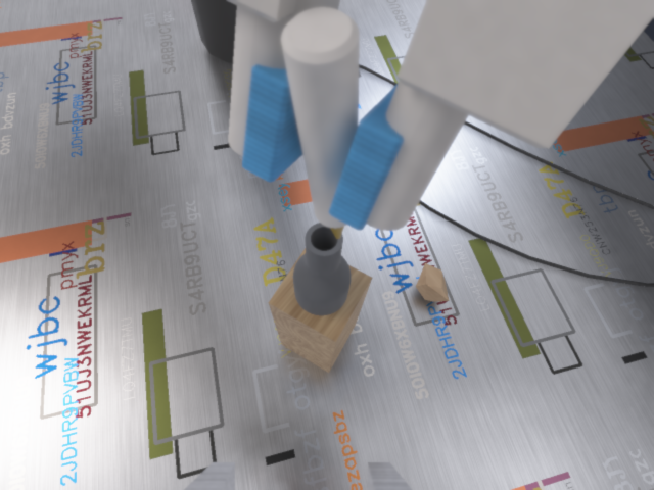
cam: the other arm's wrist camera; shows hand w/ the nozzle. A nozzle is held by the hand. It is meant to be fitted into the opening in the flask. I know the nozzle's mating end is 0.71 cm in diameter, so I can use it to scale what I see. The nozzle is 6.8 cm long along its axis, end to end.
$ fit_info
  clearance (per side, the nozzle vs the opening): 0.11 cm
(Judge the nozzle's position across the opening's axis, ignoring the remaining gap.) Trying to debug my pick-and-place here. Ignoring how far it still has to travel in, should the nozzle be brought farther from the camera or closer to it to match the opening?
Farther

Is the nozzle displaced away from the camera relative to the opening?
No

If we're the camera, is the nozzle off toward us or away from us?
toward us

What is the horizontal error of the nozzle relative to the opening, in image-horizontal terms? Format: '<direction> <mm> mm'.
right 4 mm

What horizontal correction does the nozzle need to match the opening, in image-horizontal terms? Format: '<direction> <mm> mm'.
left 4 mm

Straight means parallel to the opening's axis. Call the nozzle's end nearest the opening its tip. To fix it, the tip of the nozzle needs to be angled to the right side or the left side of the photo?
It needs to be angled to the left side.

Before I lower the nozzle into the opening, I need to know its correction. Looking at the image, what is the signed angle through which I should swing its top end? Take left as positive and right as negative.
-5°

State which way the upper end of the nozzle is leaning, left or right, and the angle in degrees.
Left, 5 degrees

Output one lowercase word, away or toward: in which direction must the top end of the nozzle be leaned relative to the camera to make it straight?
away

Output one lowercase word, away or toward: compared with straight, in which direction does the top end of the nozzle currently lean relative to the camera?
toward

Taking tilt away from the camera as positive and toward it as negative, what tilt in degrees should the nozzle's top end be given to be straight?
+3°
